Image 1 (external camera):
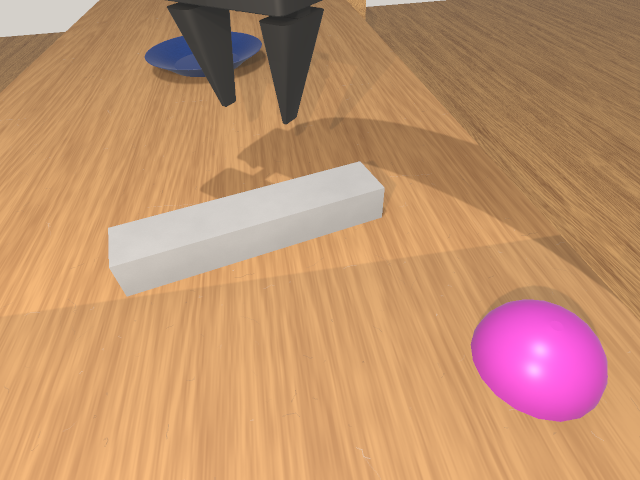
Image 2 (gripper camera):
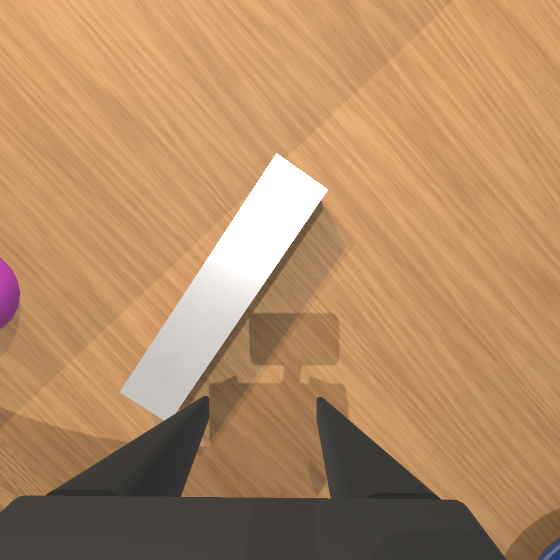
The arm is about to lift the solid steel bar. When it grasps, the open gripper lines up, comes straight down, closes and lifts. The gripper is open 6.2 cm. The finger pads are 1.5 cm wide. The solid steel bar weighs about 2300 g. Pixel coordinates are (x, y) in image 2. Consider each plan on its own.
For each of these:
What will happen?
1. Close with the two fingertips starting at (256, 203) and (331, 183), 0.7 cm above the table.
A finger hits the solid steel bar on the way in.
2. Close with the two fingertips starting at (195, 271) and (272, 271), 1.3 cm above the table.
A finger hits the solid steel bar on the way in.
